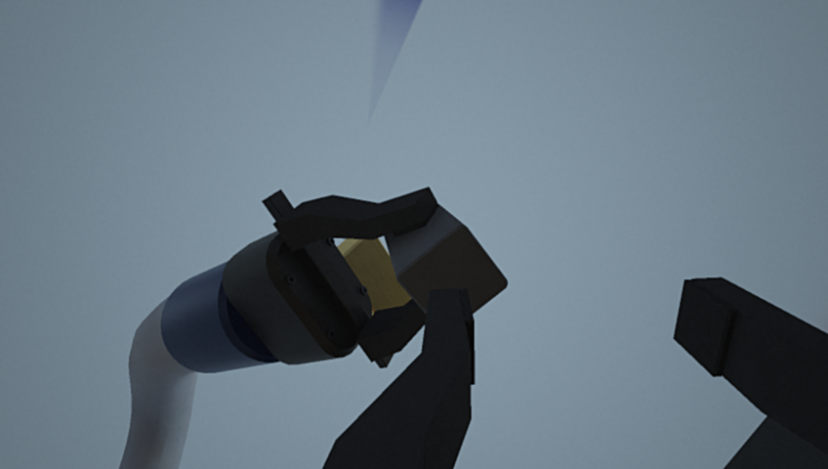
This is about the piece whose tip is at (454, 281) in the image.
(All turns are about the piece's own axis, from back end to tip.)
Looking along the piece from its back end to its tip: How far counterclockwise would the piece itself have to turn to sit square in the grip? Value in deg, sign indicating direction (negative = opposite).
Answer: 8

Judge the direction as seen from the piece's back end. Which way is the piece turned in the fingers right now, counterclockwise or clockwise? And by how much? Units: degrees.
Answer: 8 deg clockwise

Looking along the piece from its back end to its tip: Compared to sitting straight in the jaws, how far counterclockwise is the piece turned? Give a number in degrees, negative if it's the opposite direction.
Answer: -8

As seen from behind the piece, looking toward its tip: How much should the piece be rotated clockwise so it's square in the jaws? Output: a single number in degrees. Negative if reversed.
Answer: -8
